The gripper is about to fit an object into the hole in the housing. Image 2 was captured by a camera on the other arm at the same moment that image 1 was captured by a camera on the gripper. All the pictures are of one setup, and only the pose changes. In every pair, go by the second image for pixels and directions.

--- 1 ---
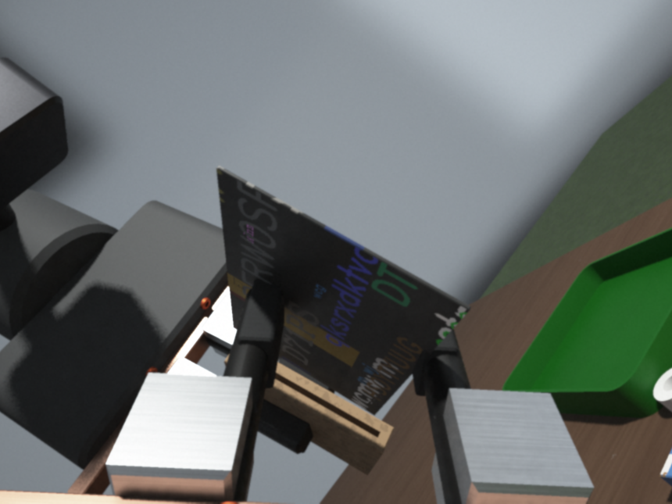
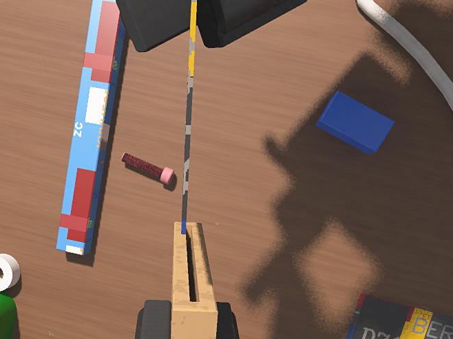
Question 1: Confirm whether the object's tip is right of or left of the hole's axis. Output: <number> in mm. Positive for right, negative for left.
-2.4
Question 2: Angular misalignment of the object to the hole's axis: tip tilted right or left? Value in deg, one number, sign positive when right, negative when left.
0.0
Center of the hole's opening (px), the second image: [190, 255]
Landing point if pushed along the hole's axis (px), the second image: [181, 259]
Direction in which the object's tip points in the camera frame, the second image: [-0.04, 0.96, 0.26]

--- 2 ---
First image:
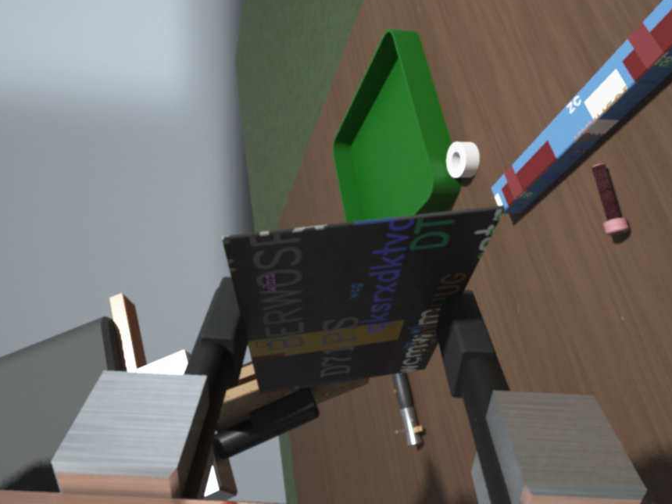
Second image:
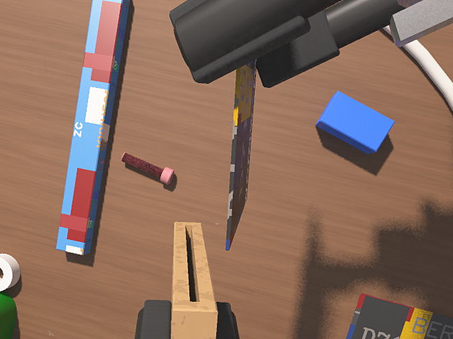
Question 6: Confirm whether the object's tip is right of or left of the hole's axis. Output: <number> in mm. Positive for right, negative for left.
12.4
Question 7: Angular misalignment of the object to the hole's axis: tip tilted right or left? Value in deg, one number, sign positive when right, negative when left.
1.1
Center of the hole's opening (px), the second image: [190, 255]
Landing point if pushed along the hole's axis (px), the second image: [236, 240]
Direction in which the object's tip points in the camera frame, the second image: [-0.02, 0.94, 0.33]
